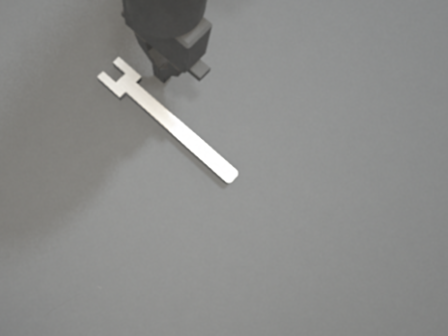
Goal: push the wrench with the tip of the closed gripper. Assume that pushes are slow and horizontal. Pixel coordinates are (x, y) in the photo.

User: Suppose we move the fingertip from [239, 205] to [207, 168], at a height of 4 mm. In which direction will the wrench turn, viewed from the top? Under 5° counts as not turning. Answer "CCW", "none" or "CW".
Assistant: none
